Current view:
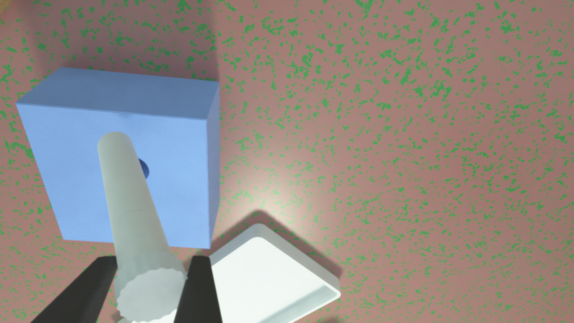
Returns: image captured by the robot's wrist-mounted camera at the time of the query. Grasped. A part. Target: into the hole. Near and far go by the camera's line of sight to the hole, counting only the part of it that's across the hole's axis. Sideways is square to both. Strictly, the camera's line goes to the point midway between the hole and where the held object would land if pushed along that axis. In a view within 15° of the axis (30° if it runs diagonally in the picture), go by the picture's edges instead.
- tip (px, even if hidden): [115, 145]
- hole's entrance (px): [132, 169]
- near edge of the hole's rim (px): [139, 158]
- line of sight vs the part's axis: 25°
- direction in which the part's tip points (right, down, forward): [-0.46, -0.45, 0.76]
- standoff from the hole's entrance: 11.1 mm
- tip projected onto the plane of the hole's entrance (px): [124, 132]
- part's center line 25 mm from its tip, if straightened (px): [91, 181]
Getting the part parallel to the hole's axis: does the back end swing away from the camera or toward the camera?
away
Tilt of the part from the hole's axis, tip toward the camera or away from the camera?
away
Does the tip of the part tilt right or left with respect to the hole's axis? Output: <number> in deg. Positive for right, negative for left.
-18
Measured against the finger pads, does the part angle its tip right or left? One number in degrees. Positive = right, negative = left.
-27
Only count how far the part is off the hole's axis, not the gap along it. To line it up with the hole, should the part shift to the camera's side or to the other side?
the other side
